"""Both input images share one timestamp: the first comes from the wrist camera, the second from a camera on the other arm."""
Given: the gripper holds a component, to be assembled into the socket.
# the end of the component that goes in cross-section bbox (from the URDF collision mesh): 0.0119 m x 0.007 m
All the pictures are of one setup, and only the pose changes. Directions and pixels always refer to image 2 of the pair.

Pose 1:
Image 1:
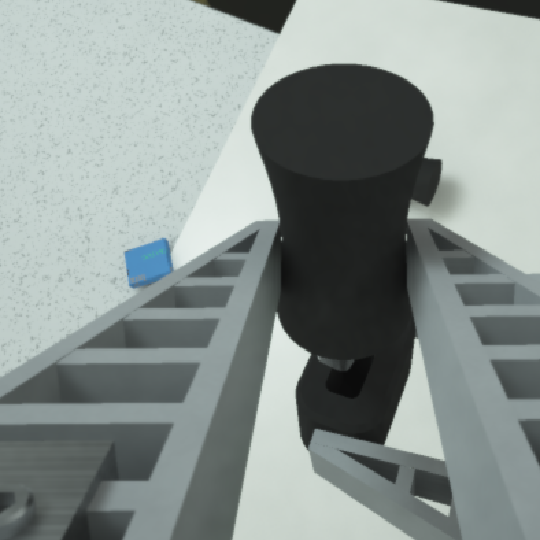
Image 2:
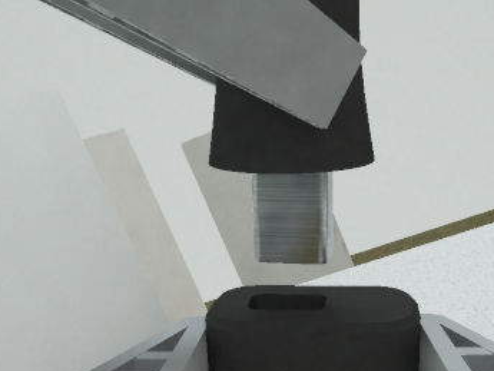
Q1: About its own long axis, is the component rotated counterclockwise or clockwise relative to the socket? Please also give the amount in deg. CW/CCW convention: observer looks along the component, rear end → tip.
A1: clockwise, 8°

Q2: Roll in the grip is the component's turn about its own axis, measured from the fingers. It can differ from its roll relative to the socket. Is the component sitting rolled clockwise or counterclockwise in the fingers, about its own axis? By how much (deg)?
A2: clockwise, 29°

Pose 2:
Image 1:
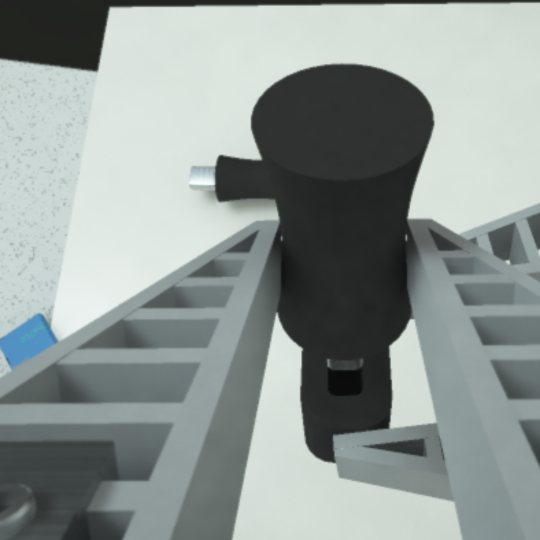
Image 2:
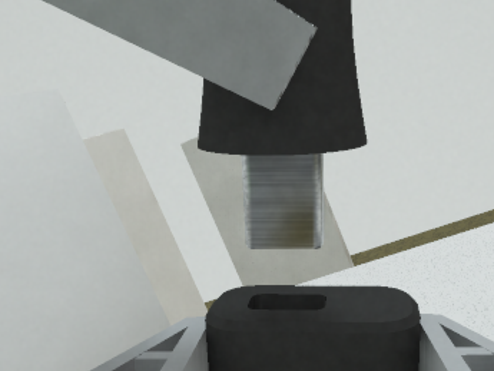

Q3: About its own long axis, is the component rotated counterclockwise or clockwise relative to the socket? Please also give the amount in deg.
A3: 0°

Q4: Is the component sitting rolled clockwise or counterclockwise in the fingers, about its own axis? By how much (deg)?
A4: 0°

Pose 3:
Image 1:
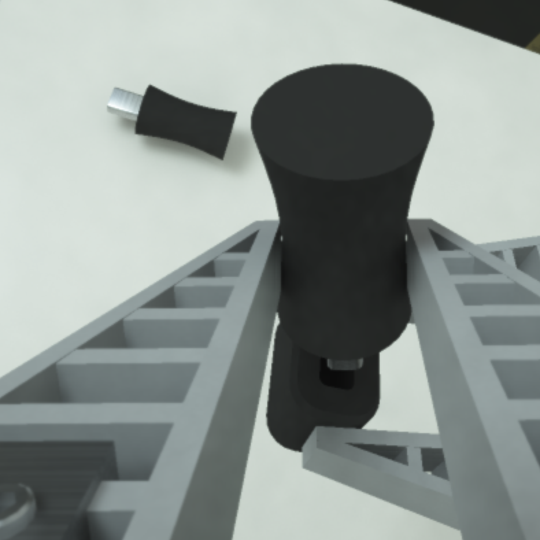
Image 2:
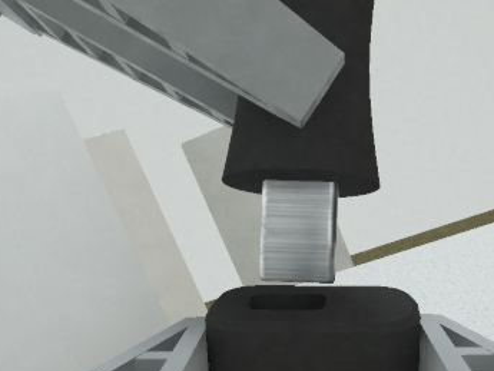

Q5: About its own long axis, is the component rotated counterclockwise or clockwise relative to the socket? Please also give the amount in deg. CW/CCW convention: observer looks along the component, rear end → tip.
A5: counterclockwise, 2°

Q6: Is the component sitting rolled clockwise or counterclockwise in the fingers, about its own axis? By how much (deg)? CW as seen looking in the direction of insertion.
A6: 0°

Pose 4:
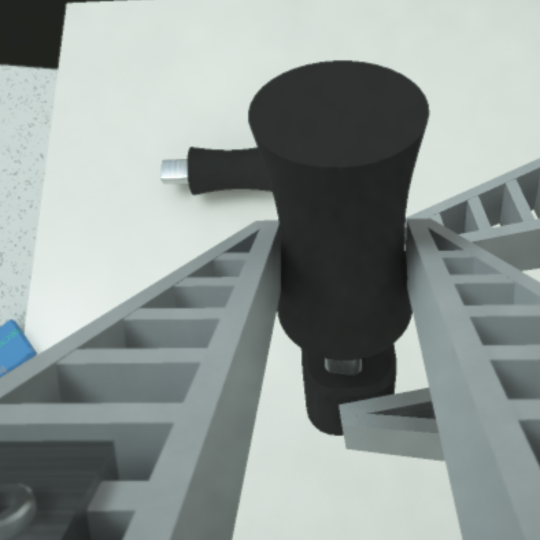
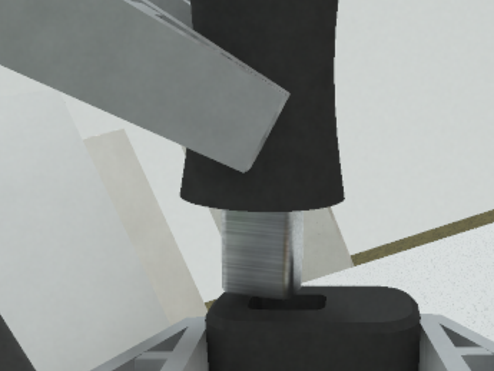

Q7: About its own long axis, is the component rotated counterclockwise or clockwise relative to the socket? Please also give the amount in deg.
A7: clockwise, 13°

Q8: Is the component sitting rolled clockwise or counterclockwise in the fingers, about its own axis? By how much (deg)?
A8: clockwise, 8°

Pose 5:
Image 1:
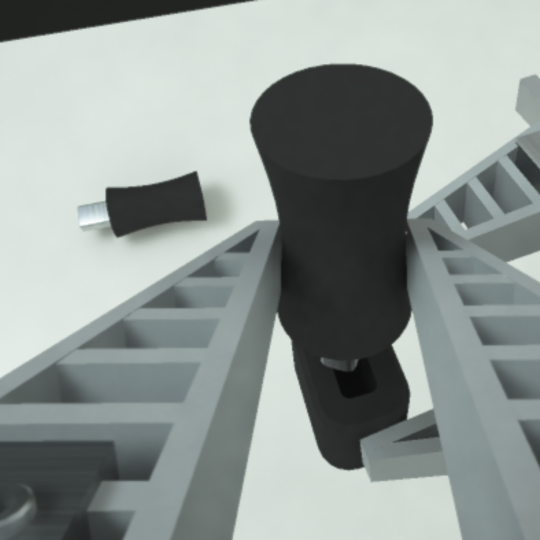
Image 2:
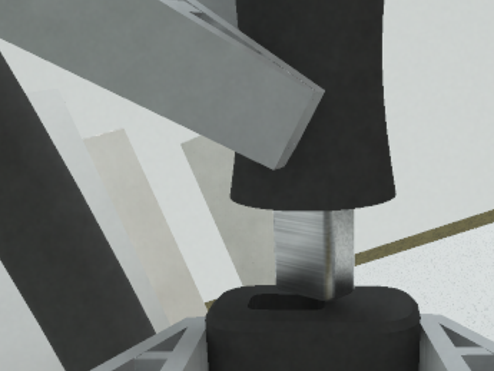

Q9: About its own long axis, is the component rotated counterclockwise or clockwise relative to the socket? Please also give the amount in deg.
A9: clockwise, 35°

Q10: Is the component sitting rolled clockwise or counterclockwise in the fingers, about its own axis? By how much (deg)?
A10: clockwise, 18°
